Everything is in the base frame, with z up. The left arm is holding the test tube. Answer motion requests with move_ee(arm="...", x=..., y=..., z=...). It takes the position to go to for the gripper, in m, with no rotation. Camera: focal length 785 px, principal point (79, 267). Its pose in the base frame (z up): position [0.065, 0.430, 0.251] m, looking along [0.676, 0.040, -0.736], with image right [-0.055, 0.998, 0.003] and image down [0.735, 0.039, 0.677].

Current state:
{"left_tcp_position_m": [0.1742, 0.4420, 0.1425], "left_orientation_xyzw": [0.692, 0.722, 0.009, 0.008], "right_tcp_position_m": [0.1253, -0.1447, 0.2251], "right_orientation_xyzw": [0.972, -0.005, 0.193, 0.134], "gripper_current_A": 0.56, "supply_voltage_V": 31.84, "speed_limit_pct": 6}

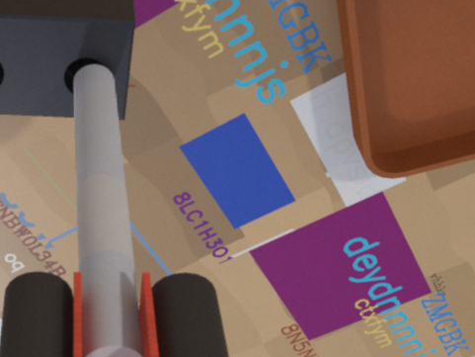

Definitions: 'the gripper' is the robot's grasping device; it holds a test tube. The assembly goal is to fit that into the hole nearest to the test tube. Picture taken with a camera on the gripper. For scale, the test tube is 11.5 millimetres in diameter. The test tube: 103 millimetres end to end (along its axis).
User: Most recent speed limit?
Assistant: 6%
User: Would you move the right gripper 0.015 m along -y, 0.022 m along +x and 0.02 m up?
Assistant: move_ee(arm="right", x=0.1473, y=-0.1597, z=0.2451)
